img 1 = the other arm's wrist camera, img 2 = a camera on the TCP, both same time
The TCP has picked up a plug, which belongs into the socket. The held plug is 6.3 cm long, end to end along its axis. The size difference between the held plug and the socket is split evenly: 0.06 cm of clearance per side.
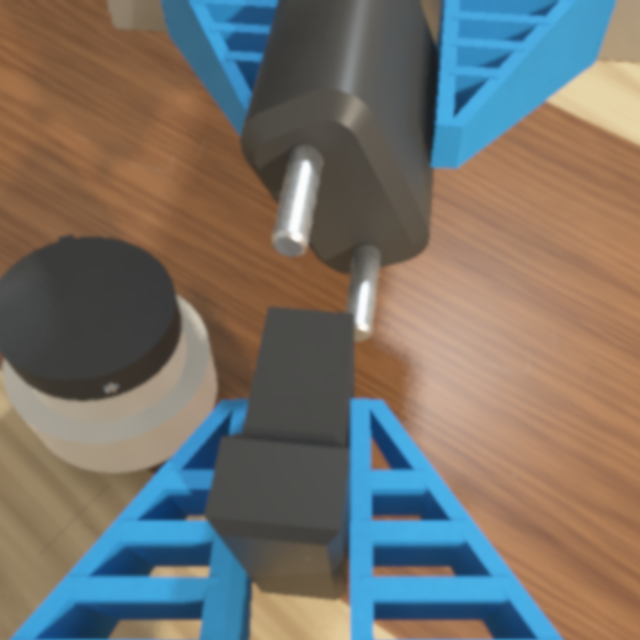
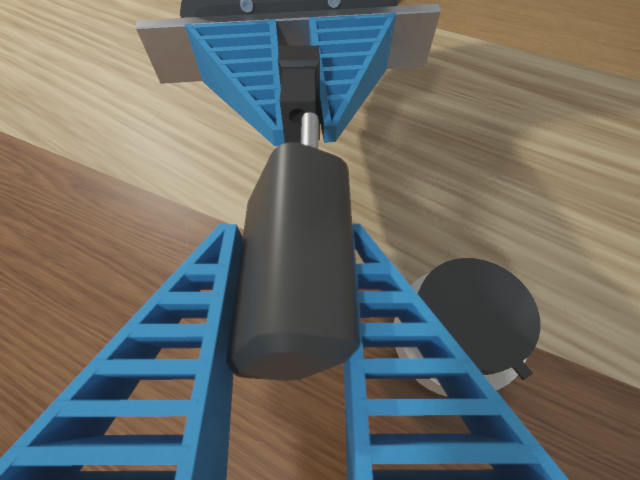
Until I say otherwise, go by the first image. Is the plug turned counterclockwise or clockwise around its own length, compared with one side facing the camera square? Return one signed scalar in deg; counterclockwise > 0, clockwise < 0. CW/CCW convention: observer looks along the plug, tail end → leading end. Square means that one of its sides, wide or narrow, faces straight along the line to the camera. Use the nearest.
-34
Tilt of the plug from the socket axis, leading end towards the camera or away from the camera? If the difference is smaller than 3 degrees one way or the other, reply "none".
none
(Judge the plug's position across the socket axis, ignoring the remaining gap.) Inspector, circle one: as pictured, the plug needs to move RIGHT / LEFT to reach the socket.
Right
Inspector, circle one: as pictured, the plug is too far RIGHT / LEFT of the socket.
Left
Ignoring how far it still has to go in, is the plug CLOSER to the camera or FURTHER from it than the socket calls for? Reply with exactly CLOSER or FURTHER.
CLOSER
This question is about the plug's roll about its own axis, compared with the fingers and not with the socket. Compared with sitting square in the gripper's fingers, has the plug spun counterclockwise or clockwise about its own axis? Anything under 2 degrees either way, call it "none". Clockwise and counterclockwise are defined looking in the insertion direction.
clockwise
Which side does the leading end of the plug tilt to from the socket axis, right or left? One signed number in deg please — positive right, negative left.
0
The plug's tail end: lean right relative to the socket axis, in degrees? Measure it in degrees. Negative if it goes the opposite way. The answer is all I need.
0
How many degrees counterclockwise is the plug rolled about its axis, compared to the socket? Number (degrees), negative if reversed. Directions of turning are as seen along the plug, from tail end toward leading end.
-26
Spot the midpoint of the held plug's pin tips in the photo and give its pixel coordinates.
[325, 294]
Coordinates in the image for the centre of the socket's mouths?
[318, 373]
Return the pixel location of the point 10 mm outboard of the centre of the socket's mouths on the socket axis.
[327, 314]
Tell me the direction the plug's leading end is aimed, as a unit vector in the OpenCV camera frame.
[-0.10, 0.89, -0.44]
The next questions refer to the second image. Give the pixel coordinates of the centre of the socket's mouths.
[299, 141]
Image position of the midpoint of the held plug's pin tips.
[296, 142]
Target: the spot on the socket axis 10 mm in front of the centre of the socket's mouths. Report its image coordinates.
[298, 163]
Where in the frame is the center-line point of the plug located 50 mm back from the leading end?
[289, 306]
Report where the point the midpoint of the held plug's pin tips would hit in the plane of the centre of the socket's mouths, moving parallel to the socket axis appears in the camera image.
[297, 123]
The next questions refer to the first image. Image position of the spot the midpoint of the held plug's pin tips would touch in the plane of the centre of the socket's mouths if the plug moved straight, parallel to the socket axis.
[317, 345]
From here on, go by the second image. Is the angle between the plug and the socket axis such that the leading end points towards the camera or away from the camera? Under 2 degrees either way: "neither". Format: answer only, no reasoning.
neither
